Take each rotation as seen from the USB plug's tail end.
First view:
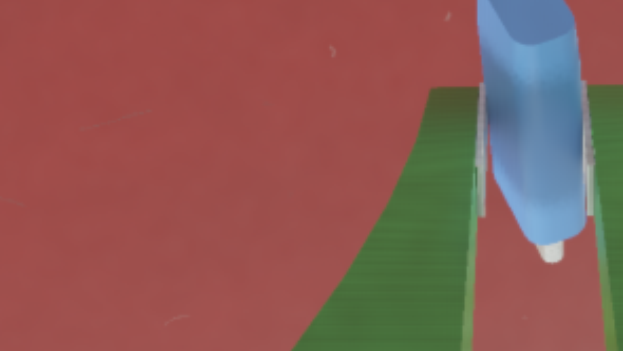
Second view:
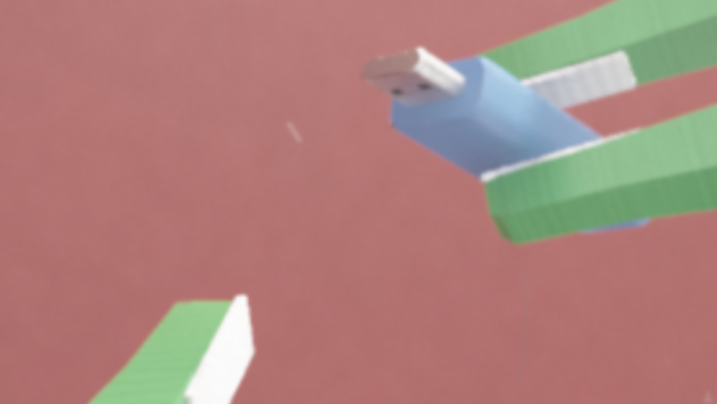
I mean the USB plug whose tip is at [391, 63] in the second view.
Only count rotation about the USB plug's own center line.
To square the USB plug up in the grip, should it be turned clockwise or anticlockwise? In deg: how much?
23° clockwise

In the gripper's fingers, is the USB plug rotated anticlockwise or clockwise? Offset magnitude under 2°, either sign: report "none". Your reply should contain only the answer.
anticlockwise
